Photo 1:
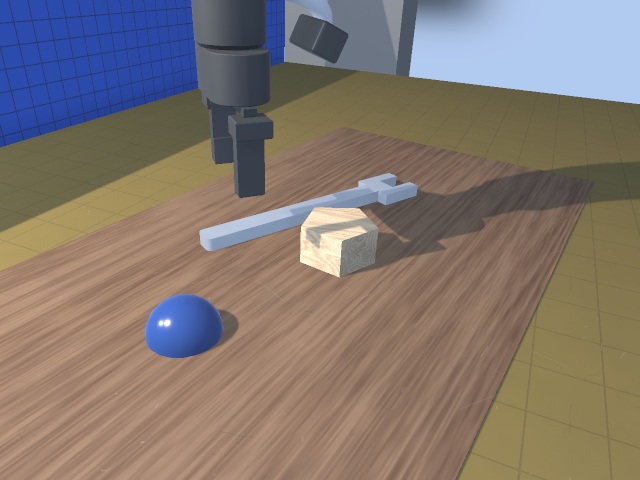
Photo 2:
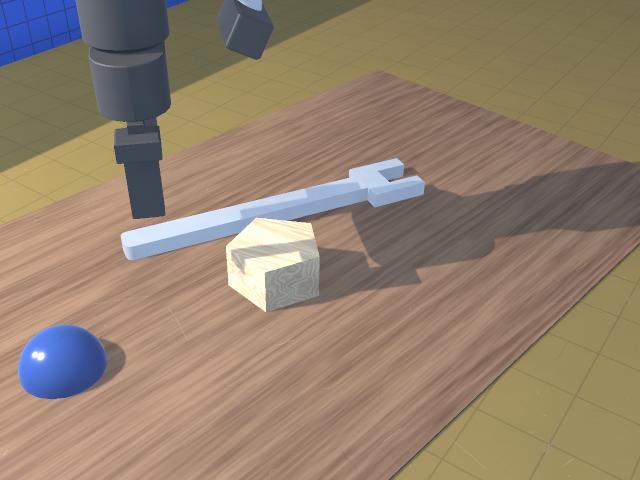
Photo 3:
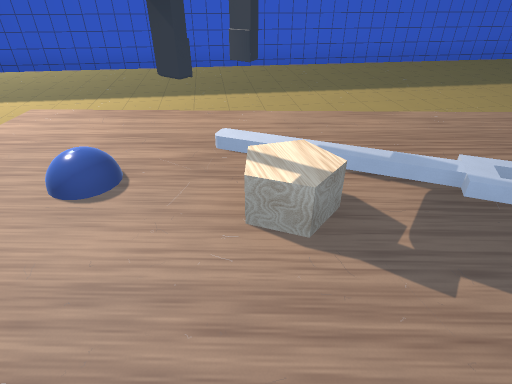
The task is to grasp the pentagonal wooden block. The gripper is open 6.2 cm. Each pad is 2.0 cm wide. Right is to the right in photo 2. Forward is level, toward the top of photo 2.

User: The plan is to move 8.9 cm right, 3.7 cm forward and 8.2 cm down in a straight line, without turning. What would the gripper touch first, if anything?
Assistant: The pentagonal wooden block
